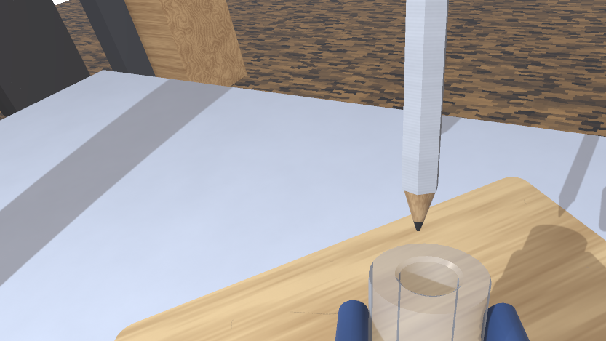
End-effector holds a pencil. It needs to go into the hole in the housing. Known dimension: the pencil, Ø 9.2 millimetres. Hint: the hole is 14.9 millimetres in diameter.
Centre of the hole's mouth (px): [429, 274]
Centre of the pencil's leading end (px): [418, 230]
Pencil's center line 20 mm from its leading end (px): [421, 151]
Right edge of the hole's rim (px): [459, 277]
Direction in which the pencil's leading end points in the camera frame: [0.01, 0.91, 0.40]
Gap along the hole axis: 11.3 mm
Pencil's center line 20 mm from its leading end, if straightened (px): [422, 152]
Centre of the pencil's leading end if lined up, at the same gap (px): [431, 234]
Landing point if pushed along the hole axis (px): [415, 269]
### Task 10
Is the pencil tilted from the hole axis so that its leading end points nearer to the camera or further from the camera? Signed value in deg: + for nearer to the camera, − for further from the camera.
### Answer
1
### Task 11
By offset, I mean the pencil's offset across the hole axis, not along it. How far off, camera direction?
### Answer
1.7 mm too far from the camera.
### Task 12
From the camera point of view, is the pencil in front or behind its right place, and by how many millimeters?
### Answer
Behind, 1.7 mm
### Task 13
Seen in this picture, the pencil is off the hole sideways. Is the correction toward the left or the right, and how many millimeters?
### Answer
Toward the right, 3.3 mm
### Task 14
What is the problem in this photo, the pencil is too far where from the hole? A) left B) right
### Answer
A
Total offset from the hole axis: 3.7 mm
